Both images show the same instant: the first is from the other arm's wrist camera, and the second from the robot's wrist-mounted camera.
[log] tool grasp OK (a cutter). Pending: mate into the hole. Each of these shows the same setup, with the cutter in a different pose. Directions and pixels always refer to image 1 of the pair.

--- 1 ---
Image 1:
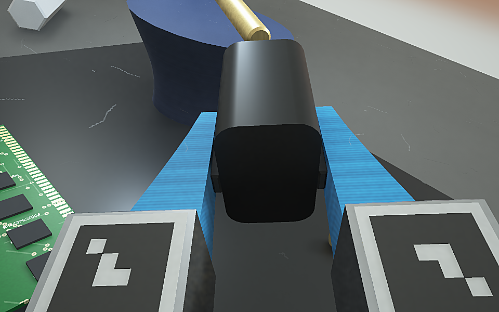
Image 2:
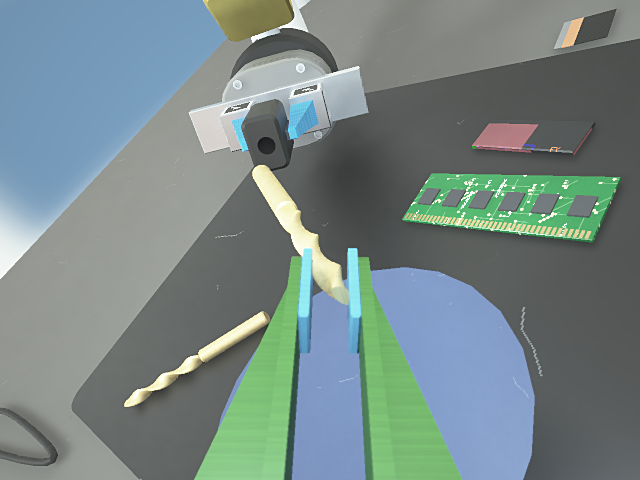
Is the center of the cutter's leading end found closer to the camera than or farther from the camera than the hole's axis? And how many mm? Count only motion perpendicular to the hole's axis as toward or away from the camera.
farther, 2.1 mm
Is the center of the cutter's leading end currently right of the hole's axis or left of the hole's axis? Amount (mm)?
left, 0.4 mm

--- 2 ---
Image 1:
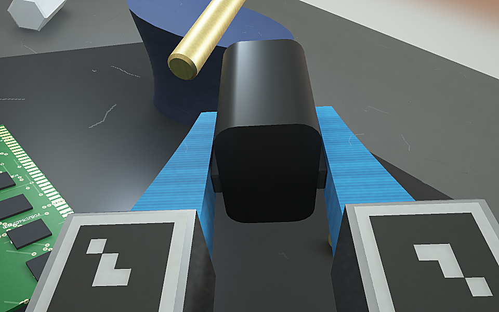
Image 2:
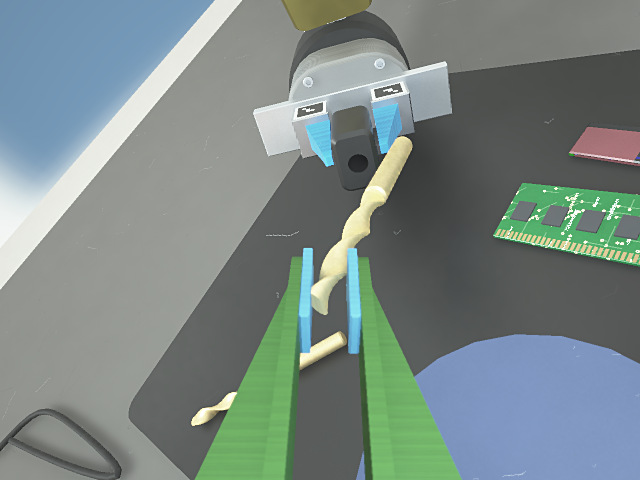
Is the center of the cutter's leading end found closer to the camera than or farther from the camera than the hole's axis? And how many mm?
closer, 0.9 mm
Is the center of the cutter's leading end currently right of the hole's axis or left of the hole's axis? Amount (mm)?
left, 18.3 mm

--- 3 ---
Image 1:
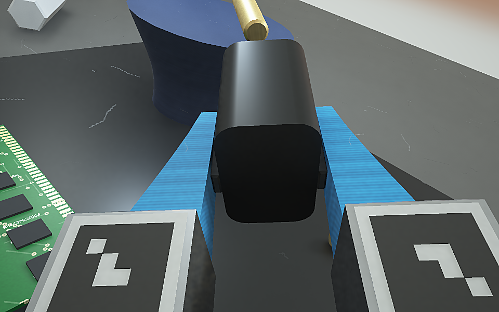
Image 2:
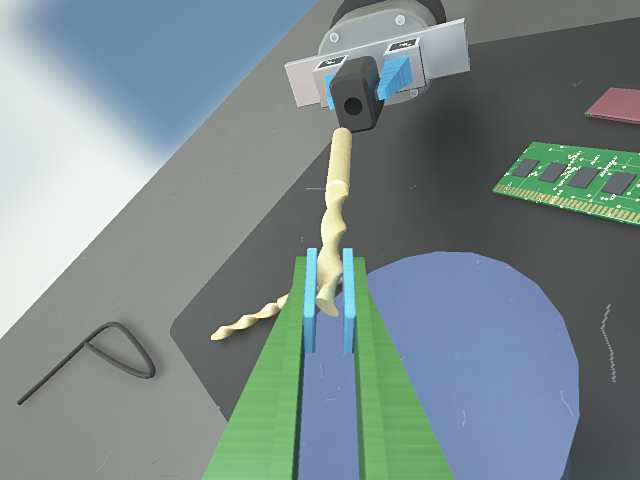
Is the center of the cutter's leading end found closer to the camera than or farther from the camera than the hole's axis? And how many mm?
farther, 0.9 mm
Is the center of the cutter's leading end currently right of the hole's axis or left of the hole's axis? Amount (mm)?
left, 1.2 mm
